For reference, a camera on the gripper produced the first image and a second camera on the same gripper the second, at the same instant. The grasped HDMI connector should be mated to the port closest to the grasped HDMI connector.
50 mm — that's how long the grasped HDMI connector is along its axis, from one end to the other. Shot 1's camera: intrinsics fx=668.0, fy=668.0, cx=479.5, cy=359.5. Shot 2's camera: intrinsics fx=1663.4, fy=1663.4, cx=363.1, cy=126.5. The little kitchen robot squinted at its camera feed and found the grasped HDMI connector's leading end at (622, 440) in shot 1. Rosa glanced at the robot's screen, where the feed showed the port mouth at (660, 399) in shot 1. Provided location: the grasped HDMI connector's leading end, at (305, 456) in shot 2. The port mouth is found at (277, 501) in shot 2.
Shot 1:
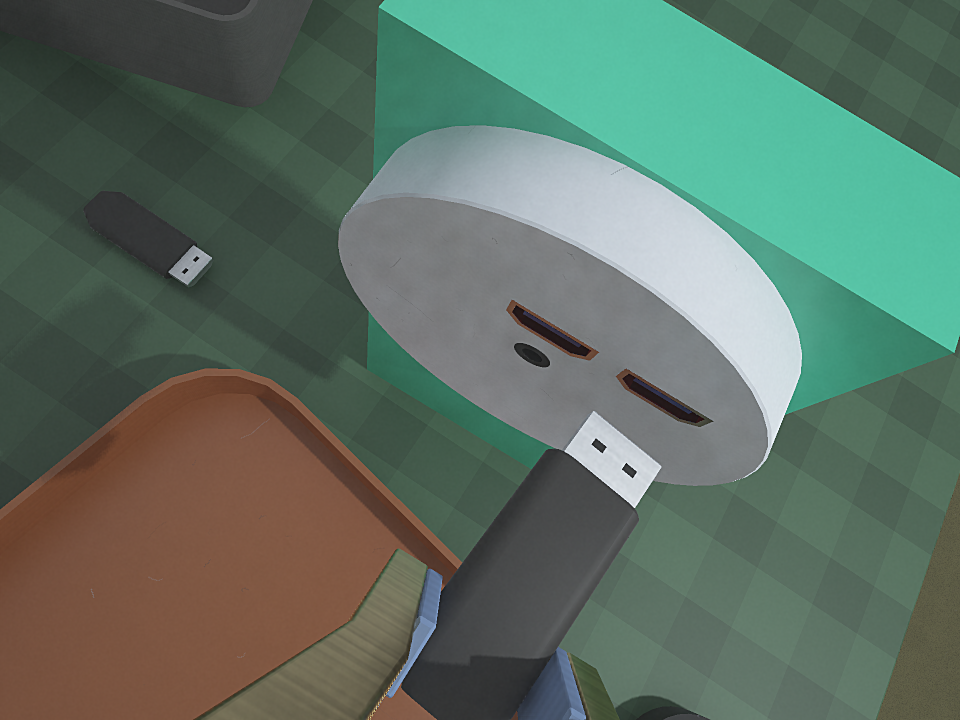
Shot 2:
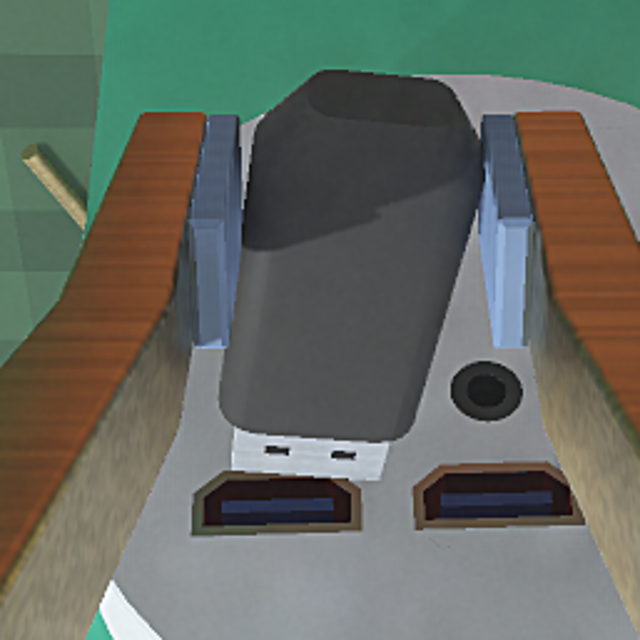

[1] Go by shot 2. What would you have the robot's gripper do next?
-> Swing the grasped HDMI connector's back end 8° left, pivoting on its tip. Move the grasped HDMI connector 3 mm left and 2 mm away from the camera. Then slide it straight in.
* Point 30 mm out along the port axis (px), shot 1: (583, 558)
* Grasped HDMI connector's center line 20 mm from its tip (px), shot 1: (553, 539)
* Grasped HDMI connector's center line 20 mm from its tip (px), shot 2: (332, 333)
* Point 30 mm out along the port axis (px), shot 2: (263, 318)
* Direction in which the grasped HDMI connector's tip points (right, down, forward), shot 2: [-0.14, 0.68, 0.72]
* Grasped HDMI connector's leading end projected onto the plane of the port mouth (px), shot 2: (308, 513)
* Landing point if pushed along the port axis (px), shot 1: (648, 388)
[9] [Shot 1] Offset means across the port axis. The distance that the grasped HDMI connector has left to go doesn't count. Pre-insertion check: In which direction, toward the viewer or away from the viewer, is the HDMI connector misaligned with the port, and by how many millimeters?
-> Toward the viewer, 2 mm
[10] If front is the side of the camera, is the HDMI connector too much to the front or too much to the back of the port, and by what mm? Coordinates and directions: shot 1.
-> Too much to the front, 2 mm.
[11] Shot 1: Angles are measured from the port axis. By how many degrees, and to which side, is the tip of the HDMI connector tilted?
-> 7° to the right
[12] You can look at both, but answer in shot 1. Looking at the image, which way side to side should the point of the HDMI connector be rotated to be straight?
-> Left
